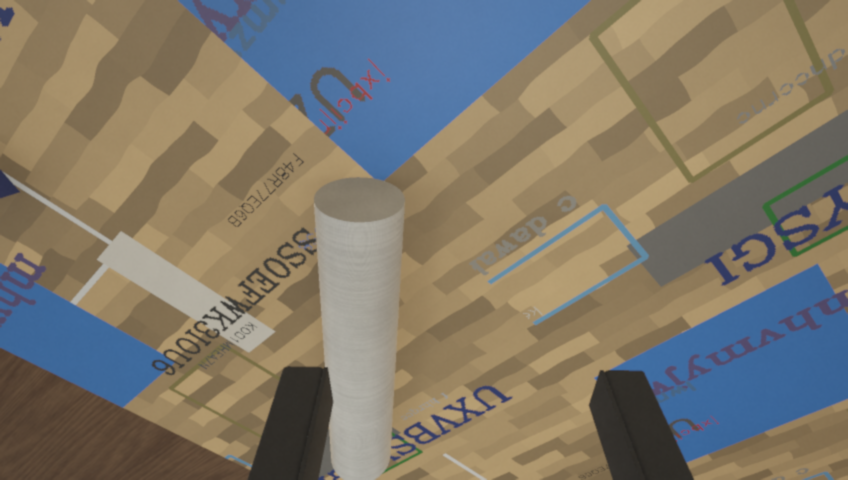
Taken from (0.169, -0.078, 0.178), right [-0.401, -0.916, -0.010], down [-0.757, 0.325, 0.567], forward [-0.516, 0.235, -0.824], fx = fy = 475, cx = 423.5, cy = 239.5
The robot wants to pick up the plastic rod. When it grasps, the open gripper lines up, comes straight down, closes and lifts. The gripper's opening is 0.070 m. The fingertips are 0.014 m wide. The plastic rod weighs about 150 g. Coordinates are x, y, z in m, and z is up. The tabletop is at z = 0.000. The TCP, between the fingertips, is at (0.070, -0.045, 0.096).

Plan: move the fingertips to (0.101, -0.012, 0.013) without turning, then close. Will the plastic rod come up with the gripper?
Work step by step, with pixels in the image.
Open fingertips: (253, 185) and (431, 187)
Their height above the table: 0.013 m
Way in: clear.
The fingers overlap it by 0.022 m from their tips.
Width at the pads: 0.034 m
Once gripped, the pads press on it head-on.
Weight: about 150 g
Center of mass: (360, 353), 0.087 m horizontally from the middle of where it's gripped
The pads can hold that.
Answer: Yes

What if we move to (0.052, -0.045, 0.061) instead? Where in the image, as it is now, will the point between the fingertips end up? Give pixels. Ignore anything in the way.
(473, 335)

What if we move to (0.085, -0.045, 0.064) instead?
(438, 270)

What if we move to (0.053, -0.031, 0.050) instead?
(434, 323)
